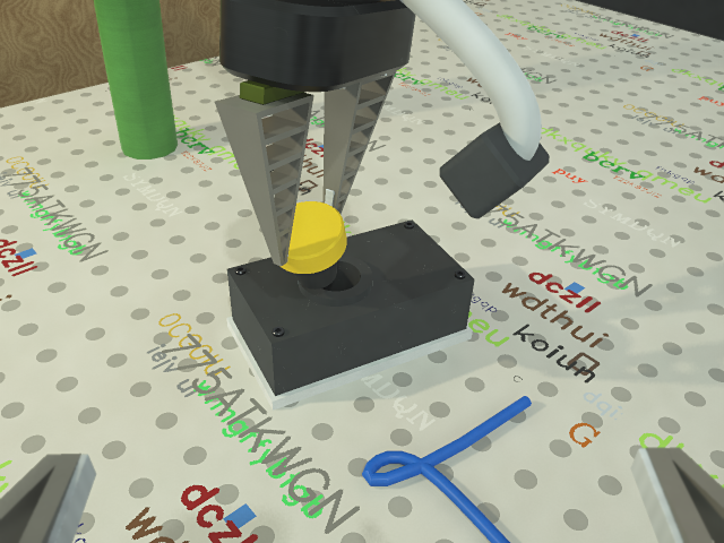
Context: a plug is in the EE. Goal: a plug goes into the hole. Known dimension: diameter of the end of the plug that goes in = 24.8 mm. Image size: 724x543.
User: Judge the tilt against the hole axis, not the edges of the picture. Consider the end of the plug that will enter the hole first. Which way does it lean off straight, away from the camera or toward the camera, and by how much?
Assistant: Away from the camera, 14°
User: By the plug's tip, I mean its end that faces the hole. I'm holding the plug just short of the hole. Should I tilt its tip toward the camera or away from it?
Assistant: Toward the camera.
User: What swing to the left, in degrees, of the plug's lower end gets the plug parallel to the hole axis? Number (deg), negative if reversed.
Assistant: +9
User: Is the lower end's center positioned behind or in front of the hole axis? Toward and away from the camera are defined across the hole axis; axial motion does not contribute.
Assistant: in front
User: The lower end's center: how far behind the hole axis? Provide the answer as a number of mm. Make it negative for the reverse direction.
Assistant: -11
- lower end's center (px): [317, 273]
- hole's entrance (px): [335, 275]
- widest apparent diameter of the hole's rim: 50 px
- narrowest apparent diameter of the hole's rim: 30 px
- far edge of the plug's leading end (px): [316, 258]
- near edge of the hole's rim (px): [335, 291]
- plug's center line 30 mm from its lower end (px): [305, 231]
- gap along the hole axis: 10 mm
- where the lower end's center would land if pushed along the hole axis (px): [317, 289]
